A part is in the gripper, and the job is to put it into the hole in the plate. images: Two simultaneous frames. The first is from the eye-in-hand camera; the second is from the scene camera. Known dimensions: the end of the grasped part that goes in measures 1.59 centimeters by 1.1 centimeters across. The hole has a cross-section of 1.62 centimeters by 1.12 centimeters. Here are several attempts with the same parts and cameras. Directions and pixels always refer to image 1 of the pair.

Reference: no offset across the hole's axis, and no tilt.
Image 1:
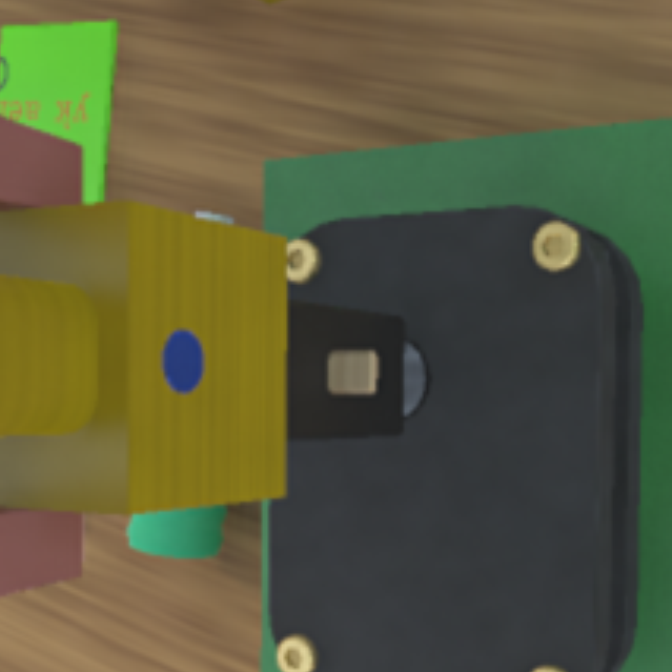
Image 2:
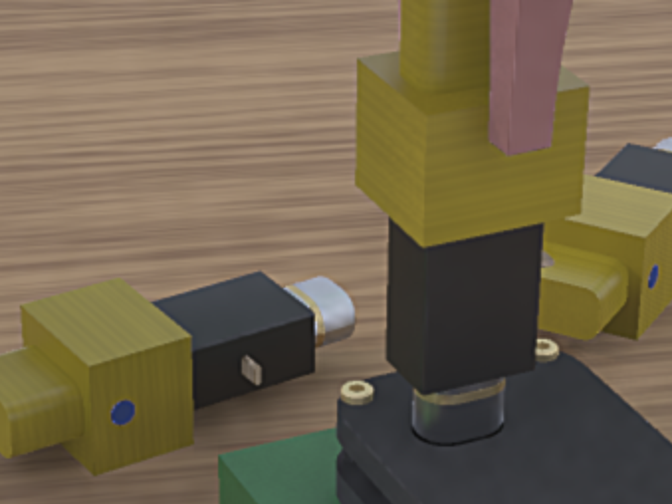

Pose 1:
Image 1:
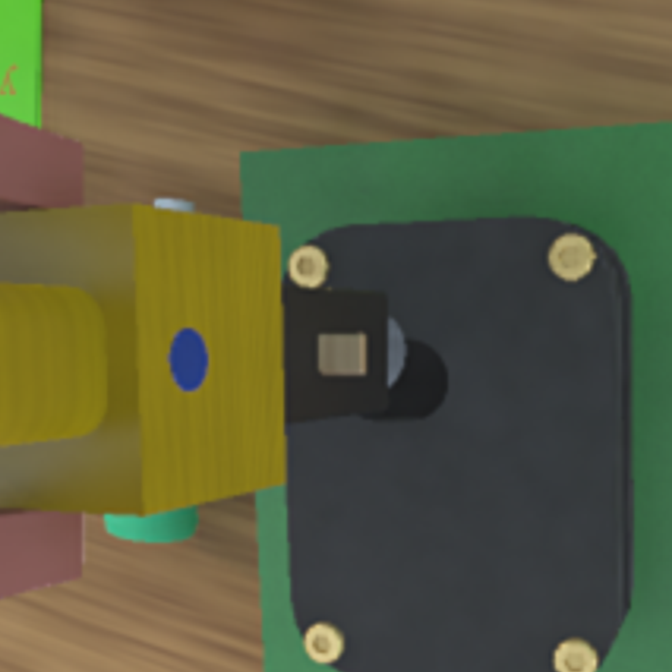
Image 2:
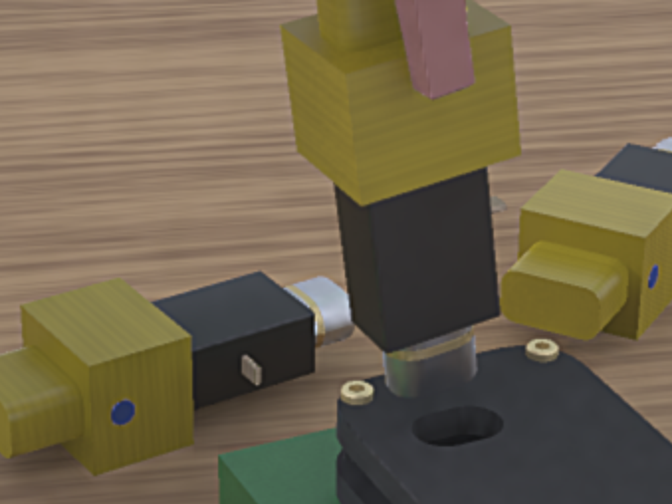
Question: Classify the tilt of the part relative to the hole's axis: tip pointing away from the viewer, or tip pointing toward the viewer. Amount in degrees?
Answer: toward, 6°

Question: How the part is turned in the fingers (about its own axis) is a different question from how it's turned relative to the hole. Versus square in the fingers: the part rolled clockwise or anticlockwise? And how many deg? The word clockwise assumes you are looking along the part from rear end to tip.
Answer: 0°

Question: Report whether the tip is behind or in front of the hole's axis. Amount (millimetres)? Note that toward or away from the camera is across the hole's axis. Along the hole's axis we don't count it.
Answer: behind, 1.9 mm

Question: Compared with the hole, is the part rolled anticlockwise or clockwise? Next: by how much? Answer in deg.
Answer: 0°
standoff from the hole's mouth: 7.5 mm

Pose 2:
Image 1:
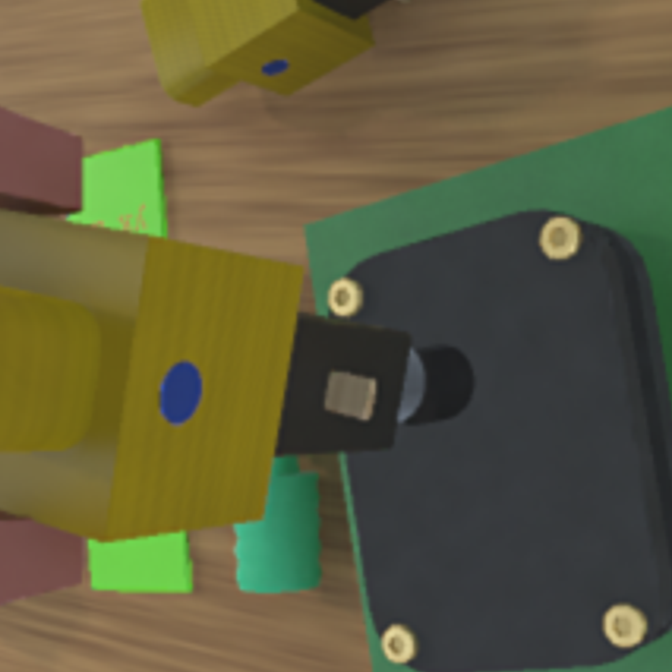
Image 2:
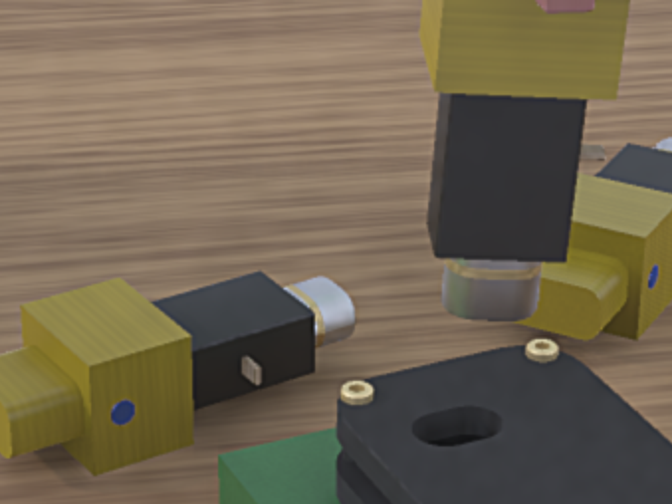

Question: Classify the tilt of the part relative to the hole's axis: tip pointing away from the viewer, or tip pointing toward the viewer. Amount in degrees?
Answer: away, 4°

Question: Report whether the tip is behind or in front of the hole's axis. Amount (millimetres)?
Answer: in front, 4.7 mm

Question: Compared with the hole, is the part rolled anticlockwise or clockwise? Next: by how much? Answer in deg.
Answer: clockwise, 21°
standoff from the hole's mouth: 21.8 mm

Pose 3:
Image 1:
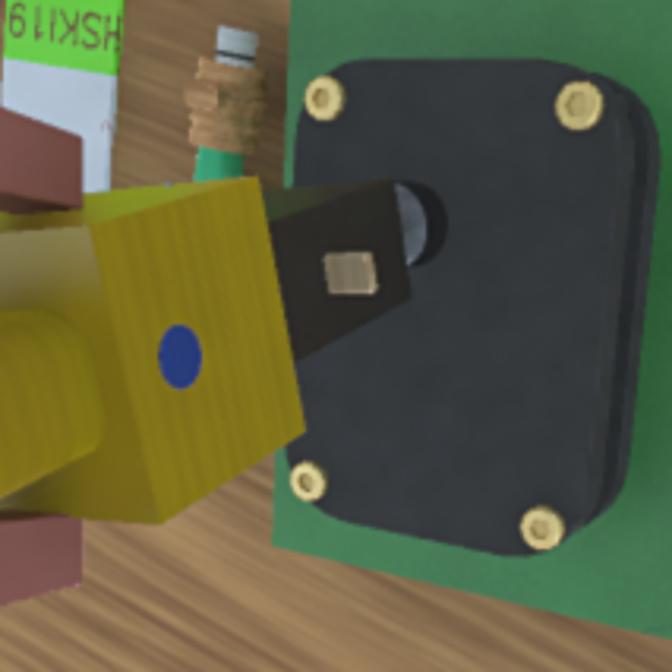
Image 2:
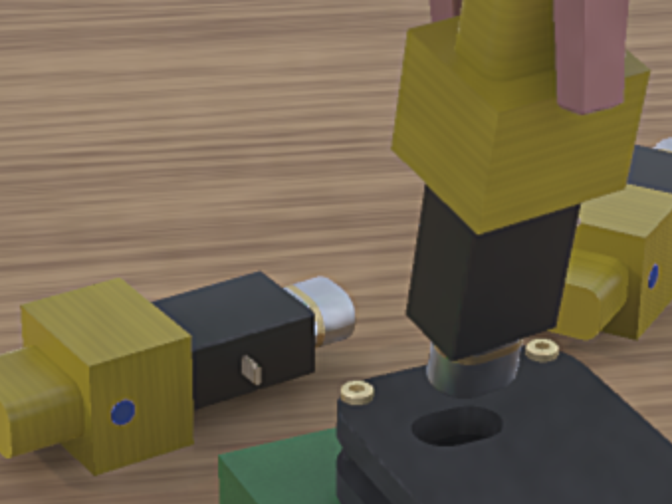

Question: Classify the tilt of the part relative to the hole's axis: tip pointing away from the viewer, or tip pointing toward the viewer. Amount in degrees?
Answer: 0°

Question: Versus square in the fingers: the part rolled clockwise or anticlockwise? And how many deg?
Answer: 0°

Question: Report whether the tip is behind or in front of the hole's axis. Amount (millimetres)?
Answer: in front, 2.2 mm

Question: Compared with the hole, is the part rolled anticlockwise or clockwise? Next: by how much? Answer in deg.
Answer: anticlockwise, 8°
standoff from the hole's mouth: 9.5 mm

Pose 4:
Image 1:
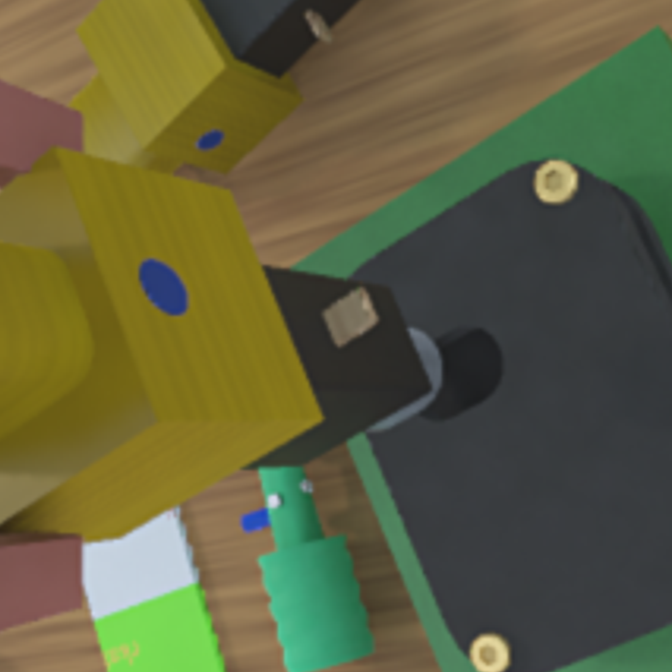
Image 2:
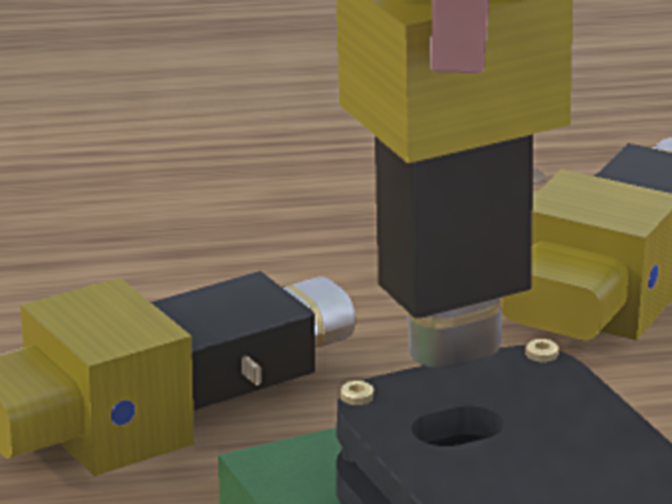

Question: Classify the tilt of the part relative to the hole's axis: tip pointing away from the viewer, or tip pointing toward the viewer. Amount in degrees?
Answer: toward, 2°

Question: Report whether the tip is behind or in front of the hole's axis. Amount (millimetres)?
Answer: behind, 0.9 mm

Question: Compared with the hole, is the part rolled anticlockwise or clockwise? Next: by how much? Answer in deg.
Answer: 0°
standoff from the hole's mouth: 15.5 mm
